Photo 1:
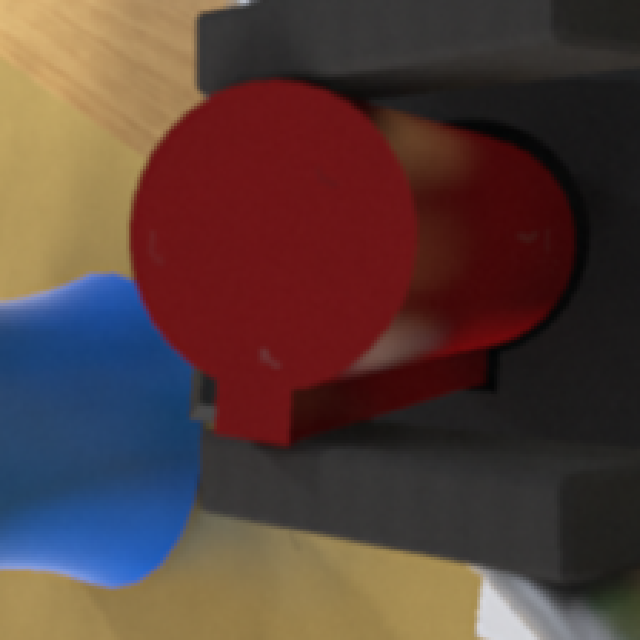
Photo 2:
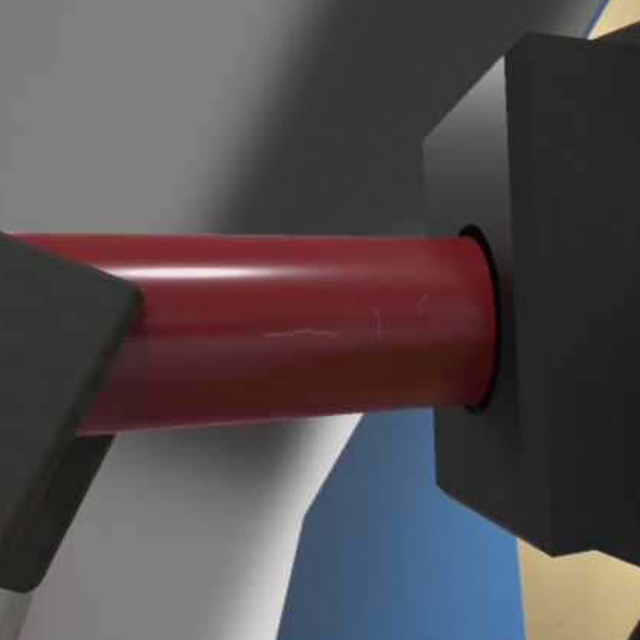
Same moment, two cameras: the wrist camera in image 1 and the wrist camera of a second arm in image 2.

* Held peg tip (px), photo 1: (468, 241)
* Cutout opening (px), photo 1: (468, 237)
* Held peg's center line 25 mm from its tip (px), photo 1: (387, 239)
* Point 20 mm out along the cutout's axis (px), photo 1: (405, 234)
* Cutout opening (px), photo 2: (470, 319)
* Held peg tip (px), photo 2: (468, 320)
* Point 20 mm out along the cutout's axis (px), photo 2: (291, 325)
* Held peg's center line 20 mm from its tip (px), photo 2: (289, 326)
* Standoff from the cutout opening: 0.2 mm
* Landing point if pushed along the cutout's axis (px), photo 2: (469, 320)
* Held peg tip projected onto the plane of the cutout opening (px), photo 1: (468, 241)

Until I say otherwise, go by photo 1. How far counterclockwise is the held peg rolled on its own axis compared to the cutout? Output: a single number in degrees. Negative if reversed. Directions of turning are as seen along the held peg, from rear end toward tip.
0.0
